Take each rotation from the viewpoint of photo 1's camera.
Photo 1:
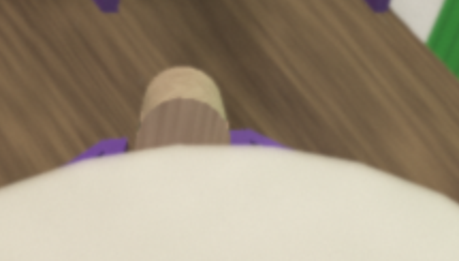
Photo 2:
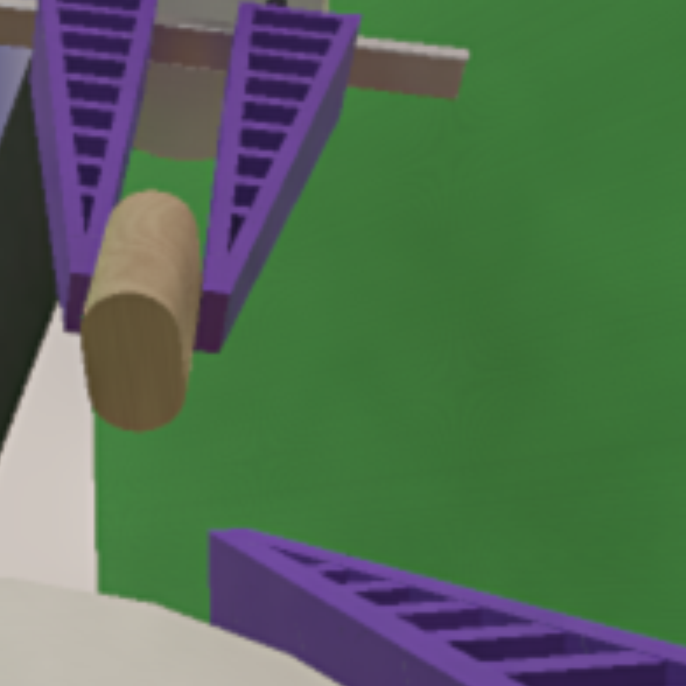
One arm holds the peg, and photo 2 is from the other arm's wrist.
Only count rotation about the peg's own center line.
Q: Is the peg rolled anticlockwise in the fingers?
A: no
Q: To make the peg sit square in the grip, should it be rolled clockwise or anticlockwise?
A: anticlockwise
